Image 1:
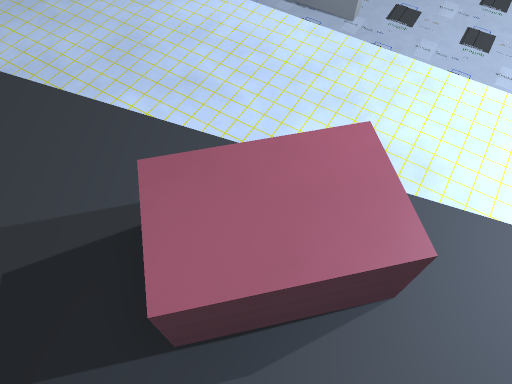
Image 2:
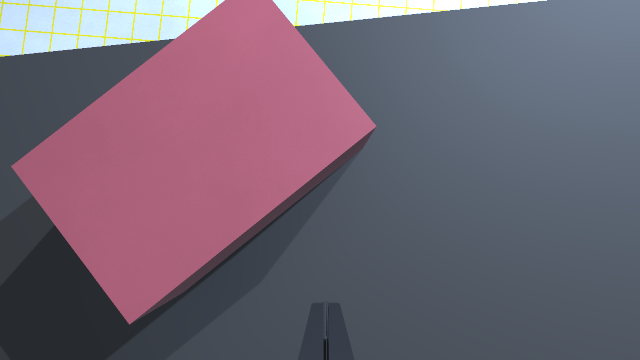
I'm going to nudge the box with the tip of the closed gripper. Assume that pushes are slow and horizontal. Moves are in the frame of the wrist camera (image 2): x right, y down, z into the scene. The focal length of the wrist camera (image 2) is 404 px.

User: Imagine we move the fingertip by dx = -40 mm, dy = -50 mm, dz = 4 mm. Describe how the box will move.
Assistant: It slides along with almost no turn.
